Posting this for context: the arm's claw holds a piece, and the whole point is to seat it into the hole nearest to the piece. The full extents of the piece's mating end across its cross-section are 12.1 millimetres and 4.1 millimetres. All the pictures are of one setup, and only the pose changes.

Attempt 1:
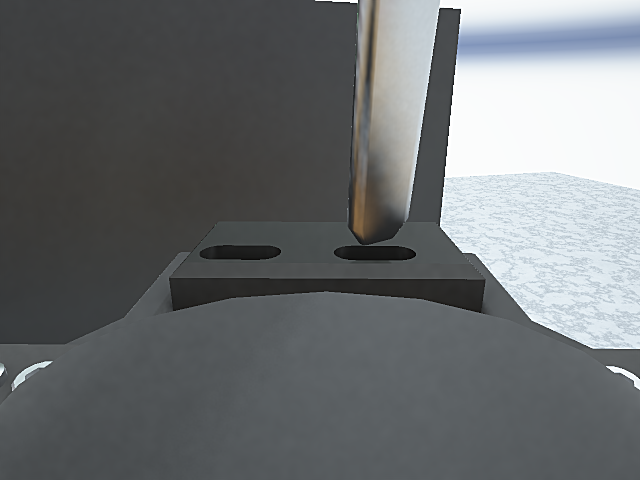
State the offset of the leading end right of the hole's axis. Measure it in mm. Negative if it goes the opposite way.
0
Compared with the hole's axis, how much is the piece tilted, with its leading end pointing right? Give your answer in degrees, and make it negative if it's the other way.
-2.5
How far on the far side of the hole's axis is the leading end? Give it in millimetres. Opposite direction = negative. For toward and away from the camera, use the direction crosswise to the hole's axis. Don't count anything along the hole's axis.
-2
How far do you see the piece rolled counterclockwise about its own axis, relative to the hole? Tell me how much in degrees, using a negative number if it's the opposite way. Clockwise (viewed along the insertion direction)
24.5
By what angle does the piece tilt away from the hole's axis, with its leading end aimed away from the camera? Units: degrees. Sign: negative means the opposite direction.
15.5
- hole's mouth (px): [374, 252]
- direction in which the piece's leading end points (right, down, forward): [0.00, 0.82, 0.57]

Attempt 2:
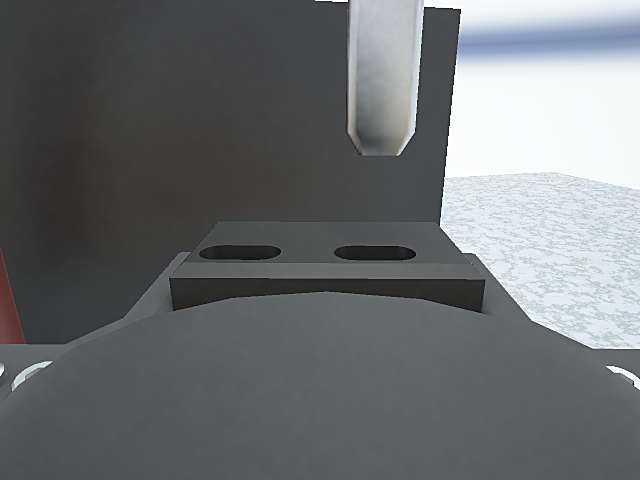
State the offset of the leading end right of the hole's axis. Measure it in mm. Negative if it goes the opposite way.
0
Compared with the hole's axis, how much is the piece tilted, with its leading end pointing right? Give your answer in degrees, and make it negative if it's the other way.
0.0
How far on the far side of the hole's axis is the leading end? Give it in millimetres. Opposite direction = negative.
0
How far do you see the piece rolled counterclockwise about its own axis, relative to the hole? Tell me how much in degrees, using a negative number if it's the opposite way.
0.0
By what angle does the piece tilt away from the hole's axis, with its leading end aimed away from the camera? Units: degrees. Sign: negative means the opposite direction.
0.0
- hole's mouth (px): [374, 252]
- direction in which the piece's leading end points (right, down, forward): [0.00, 0.94, 0.33]

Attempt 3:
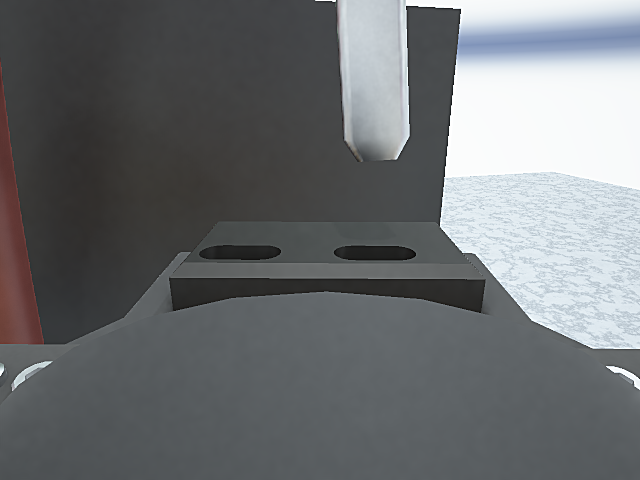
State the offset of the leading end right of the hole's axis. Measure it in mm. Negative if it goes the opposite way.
0
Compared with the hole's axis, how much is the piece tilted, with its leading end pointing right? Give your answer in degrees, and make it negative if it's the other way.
4.9
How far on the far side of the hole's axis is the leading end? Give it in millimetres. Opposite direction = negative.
3
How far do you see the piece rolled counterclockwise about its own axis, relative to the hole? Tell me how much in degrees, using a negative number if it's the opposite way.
-0.7
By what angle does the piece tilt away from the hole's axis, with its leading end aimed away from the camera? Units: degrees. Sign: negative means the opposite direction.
-7.3
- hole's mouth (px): [374, 252]
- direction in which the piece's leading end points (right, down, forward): [0.07, 0.98, 0.19]
